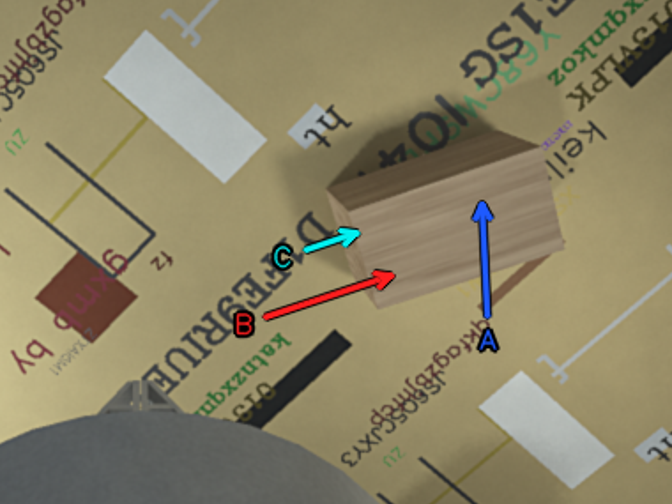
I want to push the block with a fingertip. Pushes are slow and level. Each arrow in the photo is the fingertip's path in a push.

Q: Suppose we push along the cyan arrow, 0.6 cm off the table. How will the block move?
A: It slides along with almost no turn.

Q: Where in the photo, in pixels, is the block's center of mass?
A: (439, 217)
